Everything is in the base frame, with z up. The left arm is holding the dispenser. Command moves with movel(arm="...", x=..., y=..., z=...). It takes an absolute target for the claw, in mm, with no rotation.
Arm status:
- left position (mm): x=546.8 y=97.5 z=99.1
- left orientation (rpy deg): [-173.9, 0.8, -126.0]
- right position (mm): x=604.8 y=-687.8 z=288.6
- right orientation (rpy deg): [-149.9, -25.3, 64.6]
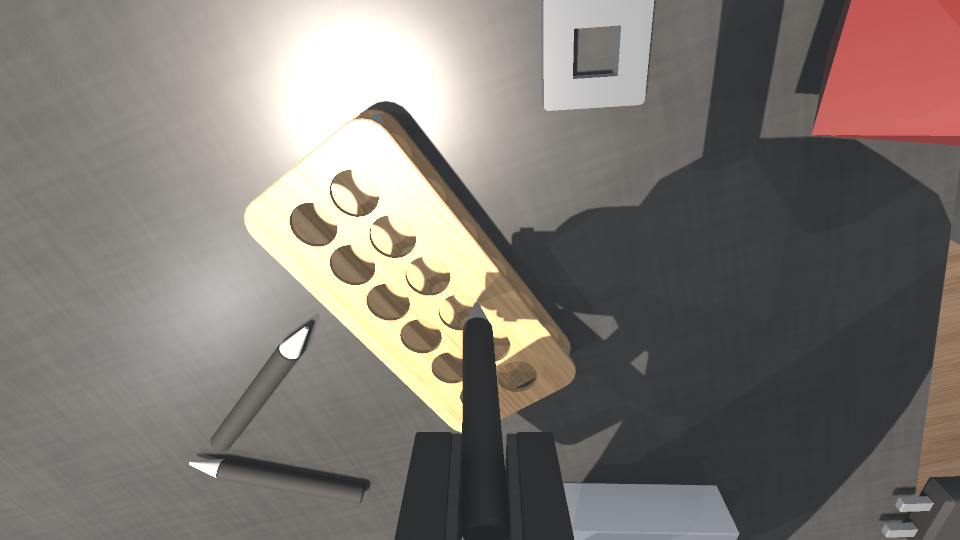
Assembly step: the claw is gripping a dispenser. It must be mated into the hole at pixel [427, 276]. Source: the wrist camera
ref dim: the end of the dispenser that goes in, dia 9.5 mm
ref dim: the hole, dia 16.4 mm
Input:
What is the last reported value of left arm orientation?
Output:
[-173.9, 0.8, -126.0]
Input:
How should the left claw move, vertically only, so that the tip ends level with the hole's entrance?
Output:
movel(arm="left", x=546.8, y=97.5, z=97.7)
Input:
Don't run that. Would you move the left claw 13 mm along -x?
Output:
movel(arm="left", x=533.8, y=97.5, z=99.1)
